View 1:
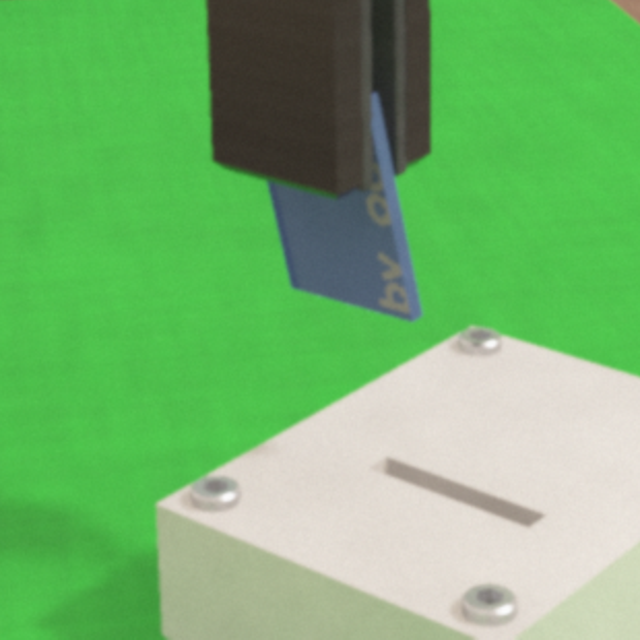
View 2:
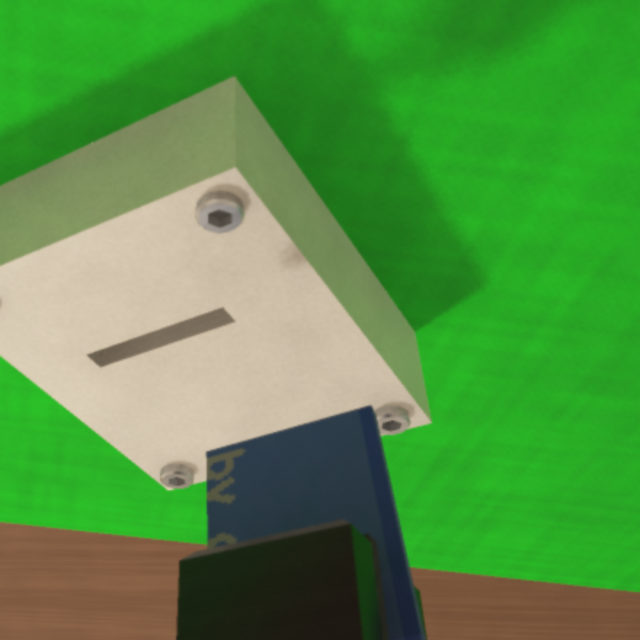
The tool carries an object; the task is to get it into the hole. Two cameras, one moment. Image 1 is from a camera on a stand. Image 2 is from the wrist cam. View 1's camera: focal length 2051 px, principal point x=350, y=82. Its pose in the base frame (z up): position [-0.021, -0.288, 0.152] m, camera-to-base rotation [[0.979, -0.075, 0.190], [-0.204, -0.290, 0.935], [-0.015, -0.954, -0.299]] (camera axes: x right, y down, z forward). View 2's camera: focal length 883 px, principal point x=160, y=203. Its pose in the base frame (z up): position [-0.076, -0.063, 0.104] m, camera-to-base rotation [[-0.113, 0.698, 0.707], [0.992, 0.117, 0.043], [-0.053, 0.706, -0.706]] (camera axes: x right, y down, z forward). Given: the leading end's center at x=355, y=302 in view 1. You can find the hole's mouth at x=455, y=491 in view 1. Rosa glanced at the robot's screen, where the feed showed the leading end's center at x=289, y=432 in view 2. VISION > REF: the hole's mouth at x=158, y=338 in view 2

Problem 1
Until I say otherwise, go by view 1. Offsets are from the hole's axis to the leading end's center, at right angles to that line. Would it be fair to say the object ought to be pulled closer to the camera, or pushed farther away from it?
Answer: pulled
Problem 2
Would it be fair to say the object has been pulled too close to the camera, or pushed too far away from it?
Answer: pushed
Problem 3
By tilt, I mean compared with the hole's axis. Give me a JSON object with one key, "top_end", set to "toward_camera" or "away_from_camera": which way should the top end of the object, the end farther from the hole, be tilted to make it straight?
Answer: {"top_end": "away_from_camera"}
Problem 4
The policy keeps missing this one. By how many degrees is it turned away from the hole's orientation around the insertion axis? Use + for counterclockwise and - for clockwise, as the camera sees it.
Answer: -7°
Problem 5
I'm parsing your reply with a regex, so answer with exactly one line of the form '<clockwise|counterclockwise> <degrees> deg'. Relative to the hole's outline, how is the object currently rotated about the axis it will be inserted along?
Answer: clockwise 7 deg
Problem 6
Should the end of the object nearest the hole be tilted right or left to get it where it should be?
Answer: left
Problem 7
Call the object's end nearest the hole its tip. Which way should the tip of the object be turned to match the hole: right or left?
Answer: Left
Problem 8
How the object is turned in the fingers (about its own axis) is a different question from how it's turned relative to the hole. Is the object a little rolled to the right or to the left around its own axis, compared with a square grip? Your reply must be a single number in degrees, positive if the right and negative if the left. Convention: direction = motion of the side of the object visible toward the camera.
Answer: -8
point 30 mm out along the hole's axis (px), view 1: x=455, y=279
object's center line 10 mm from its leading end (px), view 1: x=340, y=236
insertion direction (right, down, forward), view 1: [0.02, 0.95, 0.30]
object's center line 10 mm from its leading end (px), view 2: x=295, y=493
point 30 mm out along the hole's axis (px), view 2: x=146, y=517
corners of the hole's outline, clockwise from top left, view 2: x=85, y=354, x=222, y=307, x=236, y=321, x=100, y=367
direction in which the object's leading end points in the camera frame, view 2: [0.03, -0.57, 0.82]
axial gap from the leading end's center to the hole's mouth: 20.1 mm
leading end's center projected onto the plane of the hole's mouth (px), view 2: x=282, y=316
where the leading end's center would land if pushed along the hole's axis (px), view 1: x=357, y=436
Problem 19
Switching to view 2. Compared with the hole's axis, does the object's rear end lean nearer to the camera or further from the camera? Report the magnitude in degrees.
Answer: 10 degrees nearer
